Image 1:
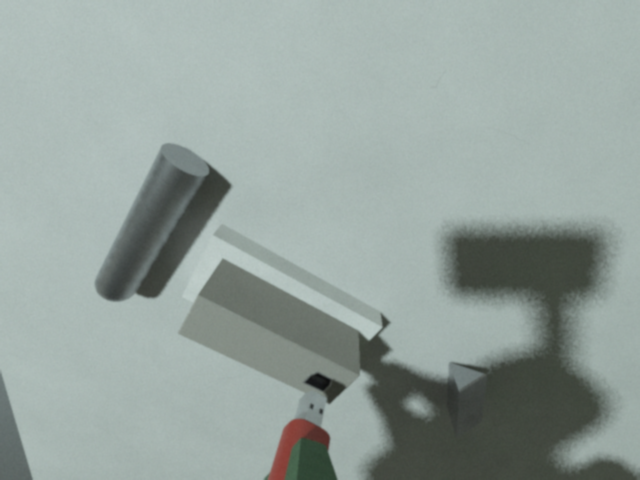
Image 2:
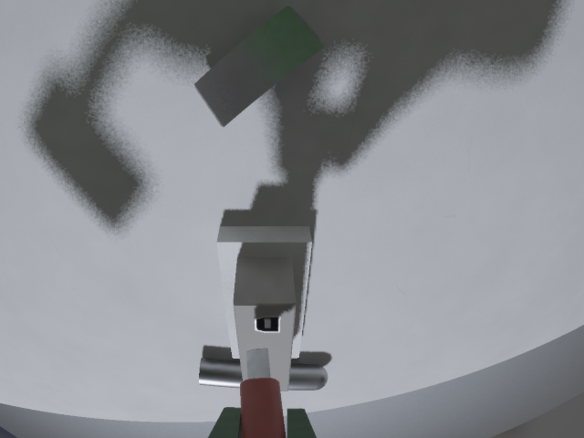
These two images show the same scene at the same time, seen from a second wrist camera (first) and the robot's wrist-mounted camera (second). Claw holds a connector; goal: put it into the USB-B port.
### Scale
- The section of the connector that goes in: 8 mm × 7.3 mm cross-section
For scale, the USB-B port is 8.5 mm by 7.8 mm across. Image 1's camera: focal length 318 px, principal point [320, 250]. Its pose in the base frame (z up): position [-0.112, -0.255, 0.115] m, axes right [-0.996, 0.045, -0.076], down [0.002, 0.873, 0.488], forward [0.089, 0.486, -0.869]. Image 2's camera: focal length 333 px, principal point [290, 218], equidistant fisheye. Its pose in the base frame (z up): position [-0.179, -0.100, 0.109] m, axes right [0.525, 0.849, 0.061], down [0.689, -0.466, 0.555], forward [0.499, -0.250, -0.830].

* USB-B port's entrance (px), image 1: [319, 381]
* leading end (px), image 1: [314, 398]
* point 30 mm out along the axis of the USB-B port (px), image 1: [310, 466]
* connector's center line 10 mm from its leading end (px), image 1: [308, 426]
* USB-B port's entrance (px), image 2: [267, 324]
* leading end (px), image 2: [257, 353]
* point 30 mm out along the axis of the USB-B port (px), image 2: [269, 400]
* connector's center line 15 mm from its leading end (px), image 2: [260, 394]
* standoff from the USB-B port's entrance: 11 mm
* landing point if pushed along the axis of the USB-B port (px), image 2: [257, 329]
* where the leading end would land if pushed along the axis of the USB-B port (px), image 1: [317, 373]
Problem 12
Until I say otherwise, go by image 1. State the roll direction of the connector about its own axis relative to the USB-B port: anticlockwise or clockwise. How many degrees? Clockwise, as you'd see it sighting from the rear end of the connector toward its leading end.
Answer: 2° anticlockwise
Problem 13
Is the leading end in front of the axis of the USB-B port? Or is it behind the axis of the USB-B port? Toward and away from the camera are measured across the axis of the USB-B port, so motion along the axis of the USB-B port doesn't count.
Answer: in front
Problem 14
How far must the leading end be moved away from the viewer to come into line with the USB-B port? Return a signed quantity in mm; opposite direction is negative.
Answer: +4
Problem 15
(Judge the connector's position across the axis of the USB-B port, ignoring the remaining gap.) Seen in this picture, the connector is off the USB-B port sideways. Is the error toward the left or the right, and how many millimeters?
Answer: Toward the left, 1 mm
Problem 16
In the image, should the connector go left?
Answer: No
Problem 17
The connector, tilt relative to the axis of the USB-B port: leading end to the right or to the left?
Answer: right
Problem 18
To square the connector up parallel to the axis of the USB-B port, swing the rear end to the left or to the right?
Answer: right
